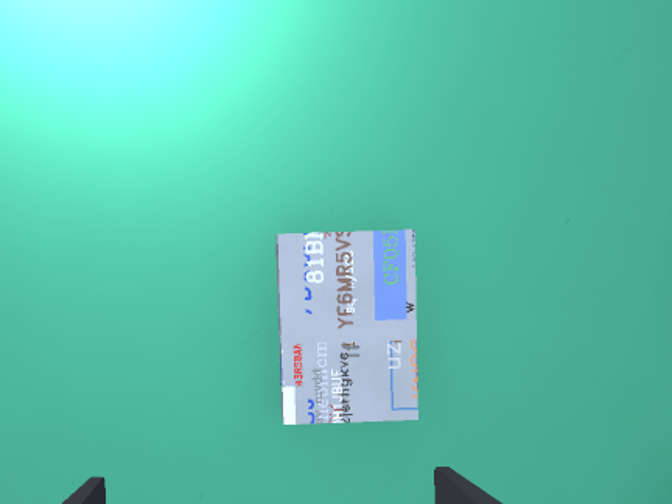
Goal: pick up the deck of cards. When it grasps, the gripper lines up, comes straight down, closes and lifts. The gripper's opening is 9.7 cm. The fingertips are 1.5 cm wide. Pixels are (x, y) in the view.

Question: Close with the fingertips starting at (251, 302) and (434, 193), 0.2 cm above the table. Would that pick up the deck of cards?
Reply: No
